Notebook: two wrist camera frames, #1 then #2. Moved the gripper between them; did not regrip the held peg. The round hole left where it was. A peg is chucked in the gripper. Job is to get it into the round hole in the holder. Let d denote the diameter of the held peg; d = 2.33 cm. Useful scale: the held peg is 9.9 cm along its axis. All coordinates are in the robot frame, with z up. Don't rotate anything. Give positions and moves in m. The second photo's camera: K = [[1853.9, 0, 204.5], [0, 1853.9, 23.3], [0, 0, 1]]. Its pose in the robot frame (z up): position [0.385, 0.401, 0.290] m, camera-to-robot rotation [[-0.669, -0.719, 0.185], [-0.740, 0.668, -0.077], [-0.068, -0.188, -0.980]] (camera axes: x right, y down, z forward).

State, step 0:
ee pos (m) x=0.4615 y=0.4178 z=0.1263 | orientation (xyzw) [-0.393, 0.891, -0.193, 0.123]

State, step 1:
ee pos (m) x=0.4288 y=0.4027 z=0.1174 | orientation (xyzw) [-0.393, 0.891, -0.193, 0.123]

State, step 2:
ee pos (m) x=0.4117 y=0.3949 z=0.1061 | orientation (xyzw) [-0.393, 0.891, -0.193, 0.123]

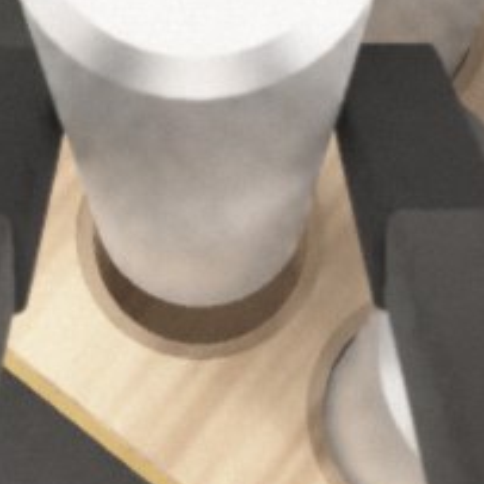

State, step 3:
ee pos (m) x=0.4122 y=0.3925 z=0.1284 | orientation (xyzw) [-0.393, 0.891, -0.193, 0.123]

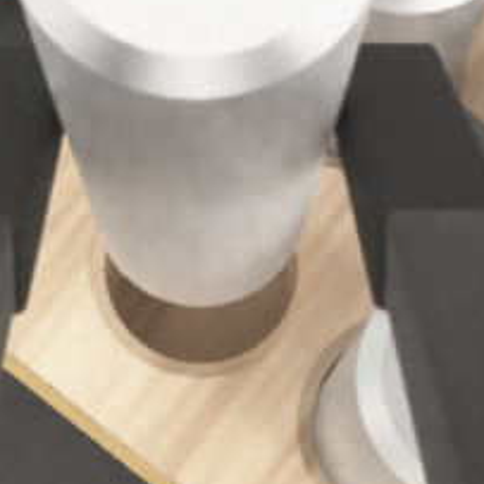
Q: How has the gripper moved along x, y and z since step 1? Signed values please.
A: x=-0.0166 y=-0.0102 z=0.0110

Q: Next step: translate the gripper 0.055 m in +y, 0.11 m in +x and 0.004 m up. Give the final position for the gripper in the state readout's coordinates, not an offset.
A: x=0.5222 y=0.4475 z=0.1324

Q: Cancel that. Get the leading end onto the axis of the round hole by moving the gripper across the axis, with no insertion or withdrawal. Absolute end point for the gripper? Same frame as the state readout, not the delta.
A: x=0.4102 y=0.3943 z=0.1286
